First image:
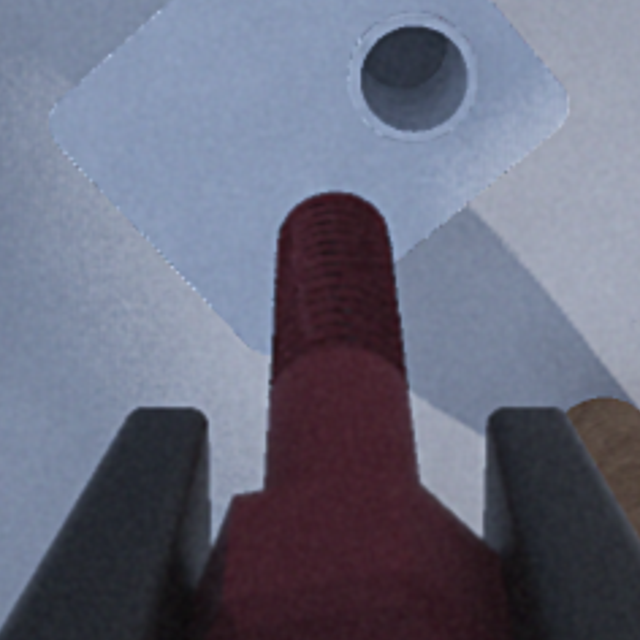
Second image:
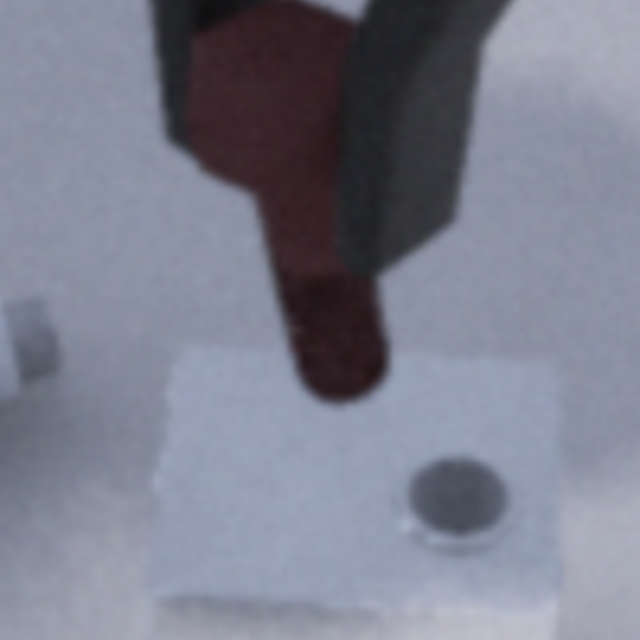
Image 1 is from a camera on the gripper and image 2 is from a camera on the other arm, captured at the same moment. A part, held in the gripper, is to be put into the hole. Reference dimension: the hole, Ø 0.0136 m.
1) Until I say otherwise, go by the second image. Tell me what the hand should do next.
Tilt the part's back end 6.9° to the right and 10.5° away from the viewer, pivoting on its leading end. Shift the part 15.3 mm to the right and 2.9 mm away from the viewer. Then guide it straight in.
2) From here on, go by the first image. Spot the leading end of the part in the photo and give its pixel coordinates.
(334, 239)
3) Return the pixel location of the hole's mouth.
(414, 79)
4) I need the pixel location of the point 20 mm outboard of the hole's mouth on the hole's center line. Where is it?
(424, 109)
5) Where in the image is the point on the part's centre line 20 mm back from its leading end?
(337, 354)
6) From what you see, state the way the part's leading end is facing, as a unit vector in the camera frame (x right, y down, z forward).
[-0.04, -0.41, 0.91]
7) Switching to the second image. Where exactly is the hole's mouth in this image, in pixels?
(458, 496)
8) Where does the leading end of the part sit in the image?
(343, 366)
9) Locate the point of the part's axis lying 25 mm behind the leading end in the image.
(318, 245)
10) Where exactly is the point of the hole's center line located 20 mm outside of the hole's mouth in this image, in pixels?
(467, 394)
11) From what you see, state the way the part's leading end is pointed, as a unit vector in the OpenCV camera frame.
[0.18, 0.45, 0.87]
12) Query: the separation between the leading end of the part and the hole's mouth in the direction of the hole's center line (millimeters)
27.2
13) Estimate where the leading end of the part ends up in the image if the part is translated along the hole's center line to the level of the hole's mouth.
(340, 507)
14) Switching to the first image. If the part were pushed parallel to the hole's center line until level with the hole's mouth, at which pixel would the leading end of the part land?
(337, 174)
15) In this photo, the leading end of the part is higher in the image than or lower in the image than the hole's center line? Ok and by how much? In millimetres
12.2 mm lower
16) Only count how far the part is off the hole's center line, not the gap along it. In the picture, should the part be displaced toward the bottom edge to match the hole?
No
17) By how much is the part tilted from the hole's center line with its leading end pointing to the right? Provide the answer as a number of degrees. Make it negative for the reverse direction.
-1.6
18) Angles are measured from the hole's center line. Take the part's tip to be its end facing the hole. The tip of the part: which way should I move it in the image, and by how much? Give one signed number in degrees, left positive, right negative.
-1.6°
